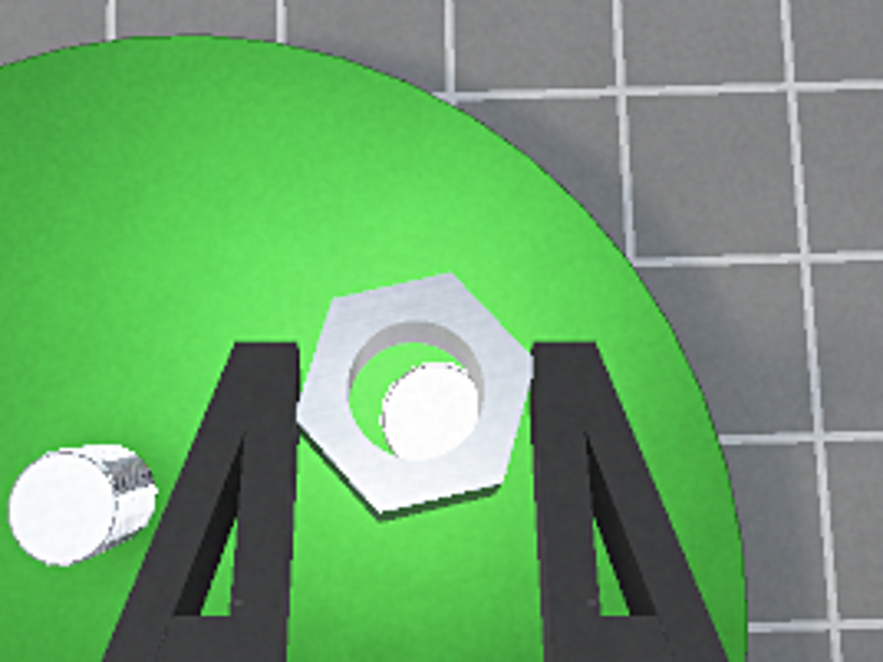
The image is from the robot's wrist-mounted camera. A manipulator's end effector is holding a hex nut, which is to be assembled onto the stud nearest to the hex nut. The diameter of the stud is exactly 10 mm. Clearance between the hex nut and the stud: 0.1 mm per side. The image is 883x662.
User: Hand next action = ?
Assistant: Swing the hex nut's back end 9.1 degrees toward the bottom of the picture, pivoting on its leading end. Shift the hex nut 2.0 mm to the right and 1.0 mm toward the bottom of the picture. Then slide it straight on.

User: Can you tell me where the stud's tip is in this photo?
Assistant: (436, 419)

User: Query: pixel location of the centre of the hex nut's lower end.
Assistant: (413, 407)

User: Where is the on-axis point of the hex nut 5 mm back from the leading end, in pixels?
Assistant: (414, 396)

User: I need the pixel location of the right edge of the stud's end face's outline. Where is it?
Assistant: (490, 419)

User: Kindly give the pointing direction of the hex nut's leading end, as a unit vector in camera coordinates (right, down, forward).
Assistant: [-0.02, 0.38, 0.93]

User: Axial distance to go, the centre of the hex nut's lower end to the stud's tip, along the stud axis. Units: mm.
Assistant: Can't tell exactly when looking along the axis: roughly 2 to 19 mm. A side view would settle it.

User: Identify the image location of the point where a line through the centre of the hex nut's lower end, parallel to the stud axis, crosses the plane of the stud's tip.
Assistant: (413, 407)
